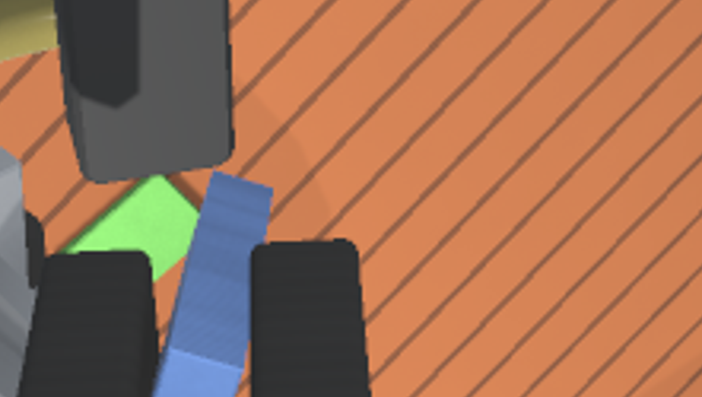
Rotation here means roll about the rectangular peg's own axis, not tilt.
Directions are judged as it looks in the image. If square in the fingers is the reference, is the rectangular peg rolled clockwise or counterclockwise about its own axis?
clockwise
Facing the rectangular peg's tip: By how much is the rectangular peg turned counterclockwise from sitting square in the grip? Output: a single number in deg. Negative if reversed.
19.8
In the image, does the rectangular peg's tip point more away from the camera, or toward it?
away
